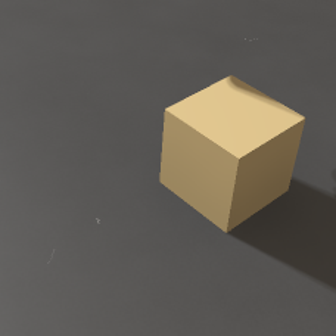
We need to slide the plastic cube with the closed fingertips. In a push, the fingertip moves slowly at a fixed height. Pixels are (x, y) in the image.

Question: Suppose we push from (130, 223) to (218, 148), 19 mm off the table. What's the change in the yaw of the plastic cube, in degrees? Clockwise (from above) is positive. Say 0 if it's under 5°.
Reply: 0
